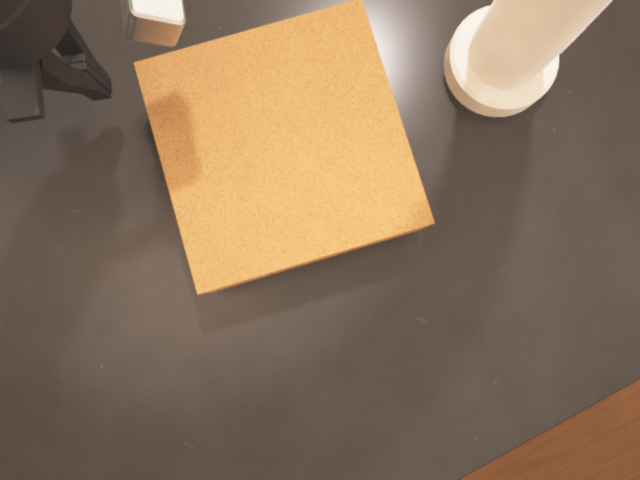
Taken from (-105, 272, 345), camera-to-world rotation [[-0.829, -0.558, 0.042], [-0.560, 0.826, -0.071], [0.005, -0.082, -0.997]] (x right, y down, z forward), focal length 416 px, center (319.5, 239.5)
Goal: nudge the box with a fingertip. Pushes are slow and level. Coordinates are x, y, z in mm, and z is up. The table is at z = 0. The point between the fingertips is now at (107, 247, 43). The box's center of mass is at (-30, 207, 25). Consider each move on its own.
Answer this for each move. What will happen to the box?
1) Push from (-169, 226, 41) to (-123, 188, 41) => It slides, and turns counterclockwise by about 10° (seen from above).
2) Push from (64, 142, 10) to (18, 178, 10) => It slides along with almost no turn.
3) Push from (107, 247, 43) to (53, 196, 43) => It slides, and turns clockwise by about 15° (seen from above).
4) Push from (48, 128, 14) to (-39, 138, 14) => It slides, and turns clockwise by about 25° (seen from above).
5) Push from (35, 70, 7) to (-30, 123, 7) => It slides, and turns clockwise by about 15° (seen from above).
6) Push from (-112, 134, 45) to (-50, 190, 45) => It slides along with almost no turn.
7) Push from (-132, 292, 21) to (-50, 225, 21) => It slides along with almost no turn.
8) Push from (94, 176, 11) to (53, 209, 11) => It slides, and turns counterclockwise by about 10° (seen from above).
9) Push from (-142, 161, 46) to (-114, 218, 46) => It slides, and turns clockwise by about 20° (seen from above).
